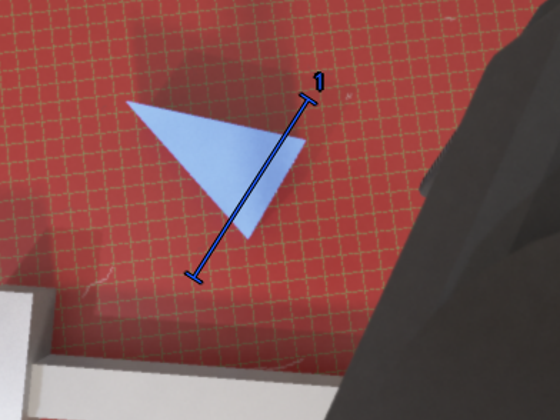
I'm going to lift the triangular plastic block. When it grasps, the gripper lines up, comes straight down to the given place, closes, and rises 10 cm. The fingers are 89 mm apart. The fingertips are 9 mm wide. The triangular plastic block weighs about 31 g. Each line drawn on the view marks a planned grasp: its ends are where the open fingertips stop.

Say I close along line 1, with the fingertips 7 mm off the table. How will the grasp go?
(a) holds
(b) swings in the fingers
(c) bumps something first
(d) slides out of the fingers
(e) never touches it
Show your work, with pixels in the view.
Open fingertips: (193, 277) and (308, 99)
Way in: clear.
The fingers overlap it by 15 mm from their tips.
Width at the pads: 40 mm
Once gripped, the pads press on it about 20° from head-on.
Weight: about 31 g
Center of mass: (227, 164), 13 mm horizontally from the middle of where it's gripped
The pads can hold that.
Answer: a
